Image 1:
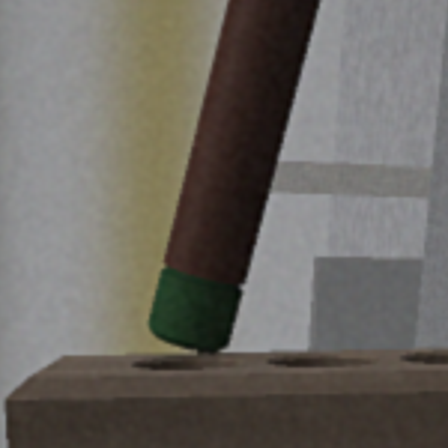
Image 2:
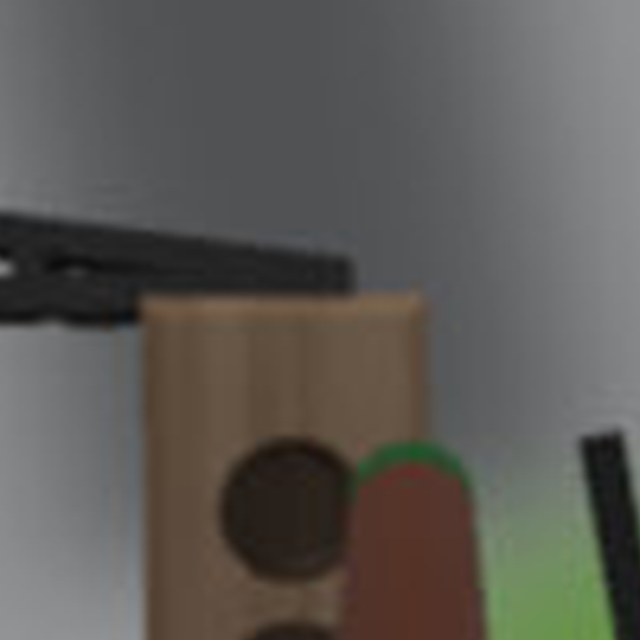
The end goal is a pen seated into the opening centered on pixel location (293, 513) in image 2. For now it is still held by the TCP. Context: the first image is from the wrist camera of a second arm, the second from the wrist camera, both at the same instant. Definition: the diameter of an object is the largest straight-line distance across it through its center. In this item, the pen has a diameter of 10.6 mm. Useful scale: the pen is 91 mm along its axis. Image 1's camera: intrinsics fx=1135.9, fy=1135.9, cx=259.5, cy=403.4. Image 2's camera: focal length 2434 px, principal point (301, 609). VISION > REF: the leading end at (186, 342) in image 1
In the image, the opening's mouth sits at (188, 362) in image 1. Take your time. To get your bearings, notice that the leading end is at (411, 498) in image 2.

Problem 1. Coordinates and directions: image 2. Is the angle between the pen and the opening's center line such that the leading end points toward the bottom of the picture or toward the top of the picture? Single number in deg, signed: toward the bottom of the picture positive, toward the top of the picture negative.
-16.4
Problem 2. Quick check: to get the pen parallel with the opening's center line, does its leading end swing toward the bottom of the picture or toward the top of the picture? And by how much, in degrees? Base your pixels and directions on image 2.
16.4° down
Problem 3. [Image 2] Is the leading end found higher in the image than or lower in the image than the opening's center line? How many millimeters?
1.2 mm higher
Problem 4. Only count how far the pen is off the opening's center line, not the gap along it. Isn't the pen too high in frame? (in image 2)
Yes
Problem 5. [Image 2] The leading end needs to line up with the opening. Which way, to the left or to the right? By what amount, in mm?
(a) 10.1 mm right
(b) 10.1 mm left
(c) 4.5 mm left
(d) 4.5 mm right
b
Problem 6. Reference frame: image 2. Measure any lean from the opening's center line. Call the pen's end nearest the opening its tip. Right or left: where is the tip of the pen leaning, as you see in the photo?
right
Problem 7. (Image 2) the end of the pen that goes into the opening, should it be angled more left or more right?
left
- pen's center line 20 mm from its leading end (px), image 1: (226, 187)
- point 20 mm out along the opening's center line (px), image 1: (183, 190)
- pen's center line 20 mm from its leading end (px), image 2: (412, 559)
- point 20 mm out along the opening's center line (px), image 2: (295, 502)
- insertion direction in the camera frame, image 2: [-0.01, 0.00, 1.00]
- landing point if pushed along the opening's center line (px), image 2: (411, 499)
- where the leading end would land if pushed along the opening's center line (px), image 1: (186, 353)
